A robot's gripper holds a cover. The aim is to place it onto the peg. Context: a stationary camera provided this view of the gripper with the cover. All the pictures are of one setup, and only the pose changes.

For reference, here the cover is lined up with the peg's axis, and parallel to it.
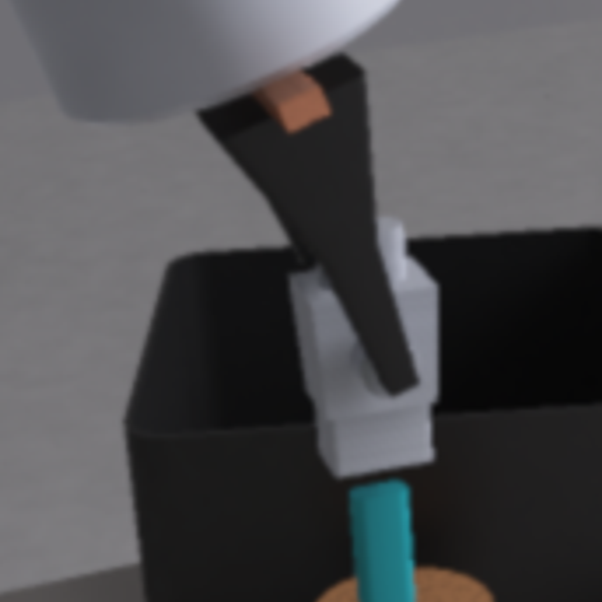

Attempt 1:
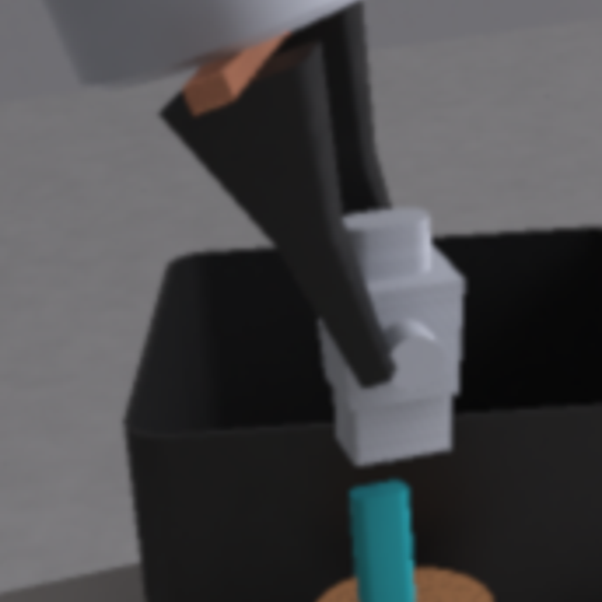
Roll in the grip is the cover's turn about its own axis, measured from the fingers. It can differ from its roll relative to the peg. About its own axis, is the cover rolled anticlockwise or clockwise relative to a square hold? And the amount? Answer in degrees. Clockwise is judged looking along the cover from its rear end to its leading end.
anticlockwise, 25°
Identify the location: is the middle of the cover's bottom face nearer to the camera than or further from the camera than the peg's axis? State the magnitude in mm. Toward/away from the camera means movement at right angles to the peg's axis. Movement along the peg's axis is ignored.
further, 1.4 mm
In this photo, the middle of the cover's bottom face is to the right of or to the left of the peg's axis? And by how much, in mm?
right, 4.3 mm
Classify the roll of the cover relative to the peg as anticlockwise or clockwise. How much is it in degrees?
anticlockwise, 2°
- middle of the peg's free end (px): [378, 490]
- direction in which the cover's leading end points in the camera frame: [0.02, 0.91, 0.41]

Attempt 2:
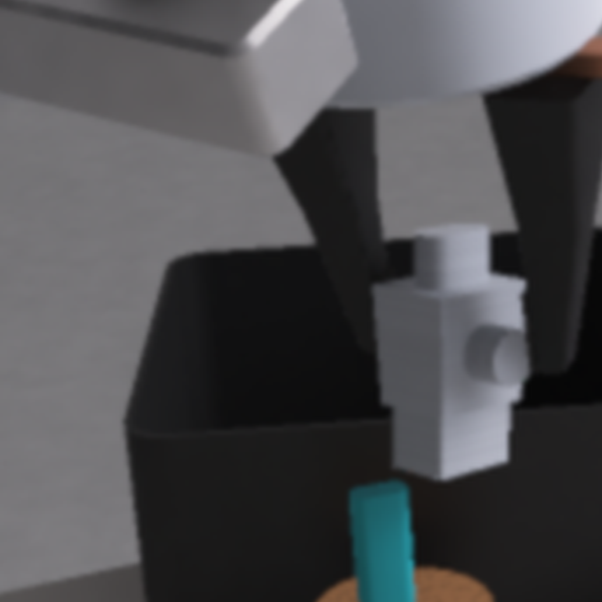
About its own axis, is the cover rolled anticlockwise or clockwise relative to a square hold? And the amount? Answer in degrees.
clockwise, 20°
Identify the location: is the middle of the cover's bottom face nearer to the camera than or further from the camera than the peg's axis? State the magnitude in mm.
further, 4.1 mm
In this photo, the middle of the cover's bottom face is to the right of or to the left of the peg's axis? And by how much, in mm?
right, 17.4 mm
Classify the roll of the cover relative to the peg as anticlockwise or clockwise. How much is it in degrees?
anticlockwise, 28°
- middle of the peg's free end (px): [378, 490]
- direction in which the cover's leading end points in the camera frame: [-0.01, 0.98, 0.22]

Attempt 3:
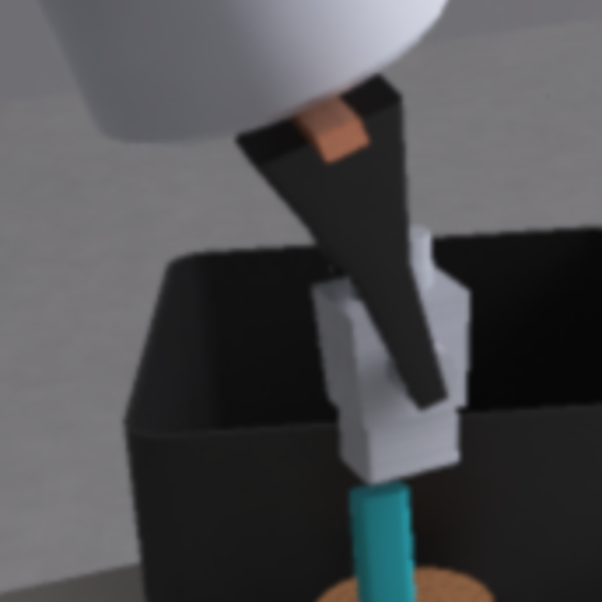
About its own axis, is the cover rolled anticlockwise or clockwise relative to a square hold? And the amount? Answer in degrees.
anticlockwise, 9°
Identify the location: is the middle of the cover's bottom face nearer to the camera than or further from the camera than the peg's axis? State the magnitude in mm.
further, 3.0 mm
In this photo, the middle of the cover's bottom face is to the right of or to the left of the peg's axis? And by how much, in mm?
right, 5.6 mm
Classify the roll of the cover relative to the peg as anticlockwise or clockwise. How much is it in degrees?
anticlockwise, 9°
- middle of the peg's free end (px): [378, 490]
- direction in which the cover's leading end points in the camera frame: [0.03, 0.92, 0.40]

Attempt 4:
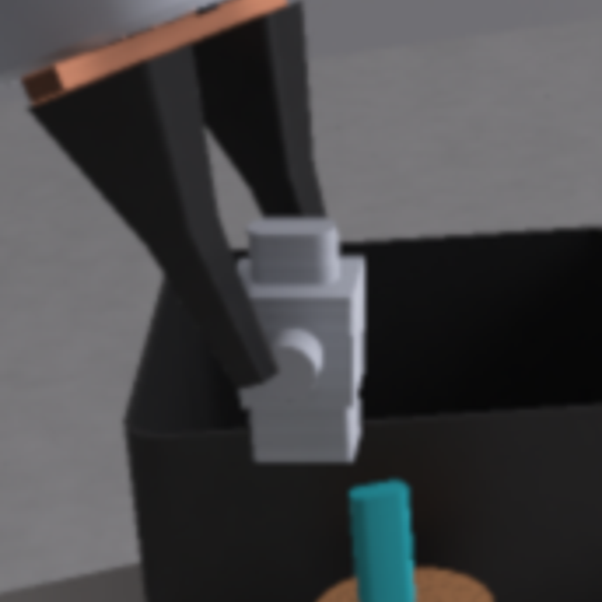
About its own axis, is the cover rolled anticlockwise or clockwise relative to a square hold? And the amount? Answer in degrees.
anticlockwise, 16°
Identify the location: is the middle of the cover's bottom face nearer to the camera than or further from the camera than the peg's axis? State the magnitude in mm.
further, 9.2 mm
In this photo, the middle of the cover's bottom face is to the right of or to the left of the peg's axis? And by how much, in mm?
left, 15.5 mm
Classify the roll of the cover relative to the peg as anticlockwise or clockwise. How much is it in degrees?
clockwise, 22°
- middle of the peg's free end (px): [378, 490]
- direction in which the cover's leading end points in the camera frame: [0.03, 0.91, 0.42]

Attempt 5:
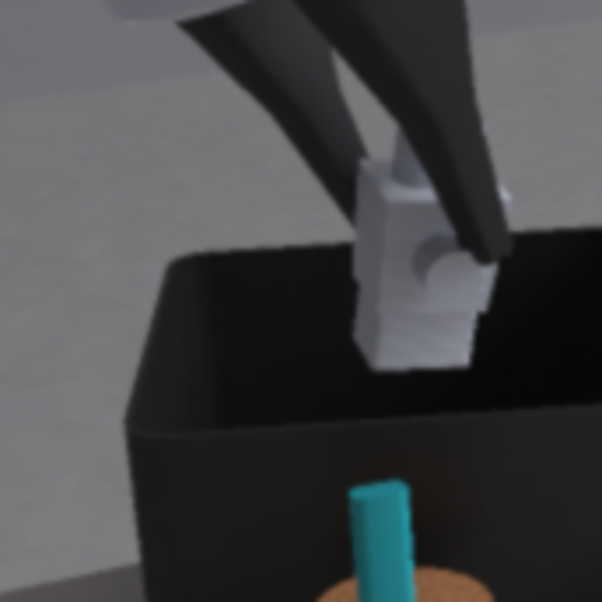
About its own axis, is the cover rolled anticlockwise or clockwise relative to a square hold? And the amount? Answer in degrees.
clockwise, 18°
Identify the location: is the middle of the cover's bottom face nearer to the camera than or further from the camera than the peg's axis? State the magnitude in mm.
further, 3.1 mm
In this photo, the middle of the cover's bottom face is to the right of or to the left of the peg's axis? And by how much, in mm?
right, 9.7 mm
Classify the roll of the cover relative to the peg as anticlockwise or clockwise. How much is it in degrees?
anticlockwise, 2°
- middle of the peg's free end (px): [378, 490]
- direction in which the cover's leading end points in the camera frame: [-0.14, 0.88, 0.46]

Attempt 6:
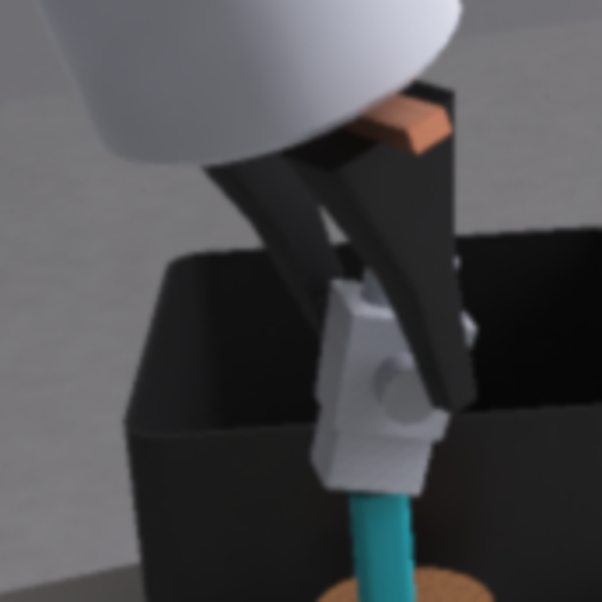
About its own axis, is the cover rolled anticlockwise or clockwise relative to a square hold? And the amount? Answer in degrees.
clockwise, 19°
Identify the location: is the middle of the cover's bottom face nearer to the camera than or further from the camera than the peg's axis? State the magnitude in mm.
nearer, 0.7 mm
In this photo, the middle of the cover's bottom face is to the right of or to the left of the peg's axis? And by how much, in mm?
left, 2.9 mm
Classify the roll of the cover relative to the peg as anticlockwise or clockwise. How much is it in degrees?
clockwise, 2°
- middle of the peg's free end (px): [378, 490]
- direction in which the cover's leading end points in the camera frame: [-0.22, 0.92, 0.31]

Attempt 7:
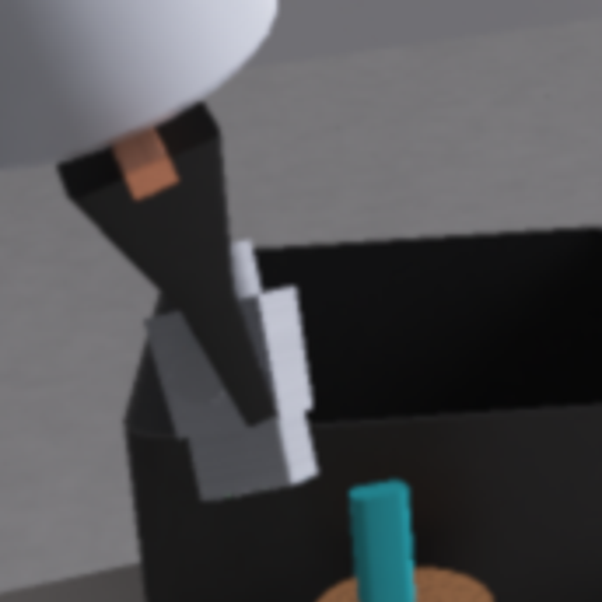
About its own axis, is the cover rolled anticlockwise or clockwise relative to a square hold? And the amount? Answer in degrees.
clockwise, 30°
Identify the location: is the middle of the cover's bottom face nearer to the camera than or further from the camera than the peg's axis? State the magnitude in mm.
nearer, 4.5 mm
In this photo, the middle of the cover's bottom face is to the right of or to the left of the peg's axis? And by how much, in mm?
left, 26.9 mm
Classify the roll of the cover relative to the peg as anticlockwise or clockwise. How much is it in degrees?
clockwise, 32°
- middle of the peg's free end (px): [378, 490]
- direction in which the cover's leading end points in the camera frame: [0.21, 0.98, 0.04]
